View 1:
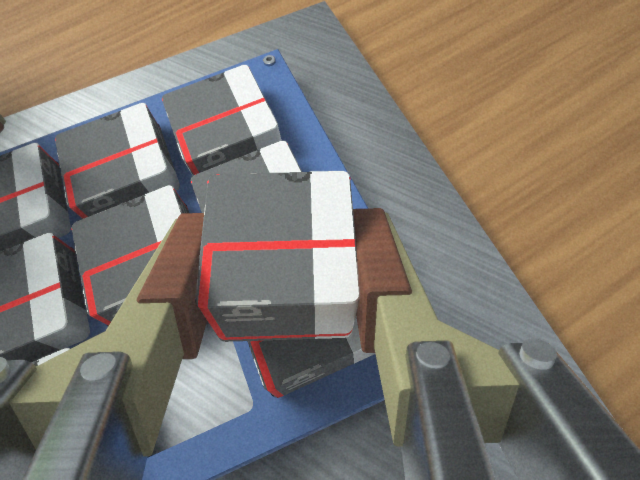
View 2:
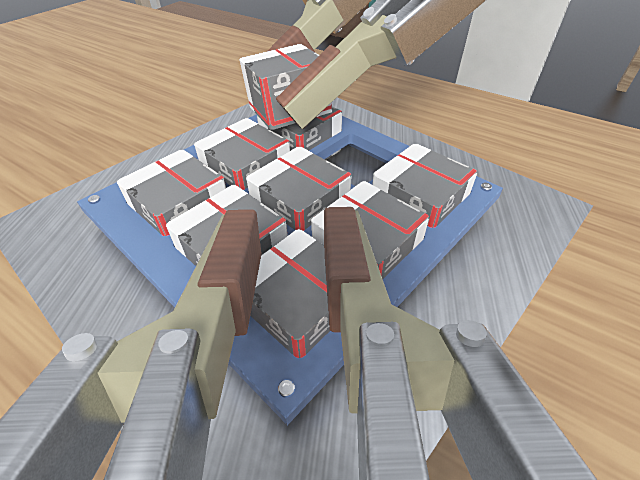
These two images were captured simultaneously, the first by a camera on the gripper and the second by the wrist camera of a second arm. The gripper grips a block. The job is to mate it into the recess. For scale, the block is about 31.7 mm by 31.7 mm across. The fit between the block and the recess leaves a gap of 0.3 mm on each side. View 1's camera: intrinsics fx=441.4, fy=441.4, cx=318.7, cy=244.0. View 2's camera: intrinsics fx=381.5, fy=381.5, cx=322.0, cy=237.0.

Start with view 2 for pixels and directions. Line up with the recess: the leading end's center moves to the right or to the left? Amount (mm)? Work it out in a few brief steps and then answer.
Leading end at (289, 109), recess at (355, 158)
Gap along the axis ≈ 15.4 mm
Pushed straight in, it lands at (291, 137)
Its miss has a component of 62.9 px to the left
Scale that way ≈ 2.01 px/mm
Offset = 62.9 / 2.01 = 31.3 mm
Answer: 31.3 mm right
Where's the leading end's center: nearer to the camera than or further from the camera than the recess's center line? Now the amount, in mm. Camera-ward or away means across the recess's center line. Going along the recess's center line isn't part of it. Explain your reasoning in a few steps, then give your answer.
View 2: leading end at (289, 109), recess at (355, 158)
View 1: leading end at (285, 278), recess at (179, 375)
Let g be the gap along the axis, d the offset away from view 2's camera, and s the offset to the right in view 2
s ≈ -31.3 mm
In view 2 it looks 21.8 mm out along the axis: 0.82 g + 0.57 d + 0.06 s = 21.8
In view 1 it looks -12.0 mm out along the axis: 0.4 g - 0.92 d + 0.01 s = -12.0
Solving: g = 15.4 mm, d = 19.4 mm
Answer: 19.4 mm further
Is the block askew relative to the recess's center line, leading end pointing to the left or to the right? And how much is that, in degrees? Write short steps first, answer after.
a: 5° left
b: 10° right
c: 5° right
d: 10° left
Leading end at (289, 109)
20 mm back along its center line: (283, 66)
If it were straight, that would be at (286, 67)
The difference has a component of 3.5 px to the left
At about 2.22 px/mm, that's 3.5 / 2.22 = 1.6 mm
Its rear end leans asin(1.6 / 20) = 5° that way, so its leading end points to the right
Answer: c
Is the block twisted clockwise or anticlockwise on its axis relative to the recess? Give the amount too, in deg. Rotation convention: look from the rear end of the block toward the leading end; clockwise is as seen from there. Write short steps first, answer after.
Across its leading end, its midline runs from (259, 117) to (319, 100)
Matched to the recess, that would run from (265, 121) to (312, 97)
So it's rolled about 21° clockwise
Answer: 21° clockwise
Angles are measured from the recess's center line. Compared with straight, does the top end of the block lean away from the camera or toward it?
away
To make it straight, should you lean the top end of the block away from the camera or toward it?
toward
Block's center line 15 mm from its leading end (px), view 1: (281, 250)
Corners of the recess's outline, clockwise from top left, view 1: (110, 345), (218, 299), (255, 408), (134, 463)
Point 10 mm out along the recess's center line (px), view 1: (164, 368)
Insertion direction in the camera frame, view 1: [0.09, 0.44, 0.90]
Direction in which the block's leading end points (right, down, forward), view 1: [0.00, 0.48, 0.88]
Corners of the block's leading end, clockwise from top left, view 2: (249, 106), (306, 90), (333, 112), (270, 131)
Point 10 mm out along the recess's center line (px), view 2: (356, 140)
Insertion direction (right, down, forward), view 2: [0.01, 0.69, 0.73]
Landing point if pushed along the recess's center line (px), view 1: (293, 298)
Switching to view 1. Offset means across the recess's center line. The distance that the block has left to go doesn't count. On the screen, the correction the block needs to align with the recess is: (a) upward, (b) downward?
(b) downward
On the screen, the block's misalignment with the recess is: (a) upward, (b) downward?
(a) upward
